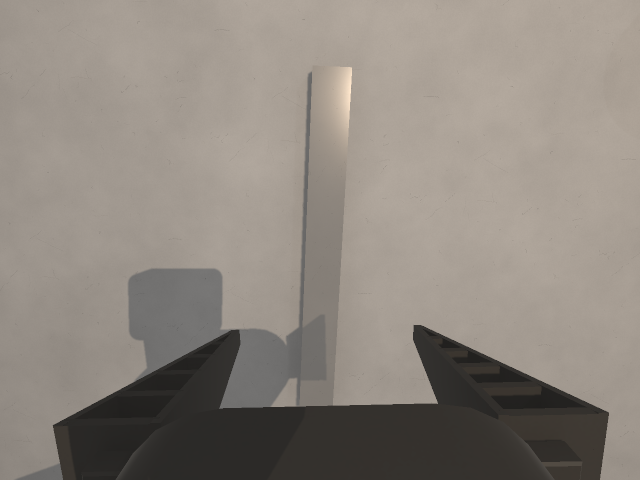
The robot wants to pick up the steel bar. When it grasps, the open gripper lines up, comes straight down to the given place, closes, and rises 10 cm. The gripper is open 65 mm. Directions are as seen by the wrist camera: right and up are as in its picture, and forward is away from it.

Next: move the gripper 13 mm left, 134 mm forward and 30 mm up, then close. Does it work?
Yes
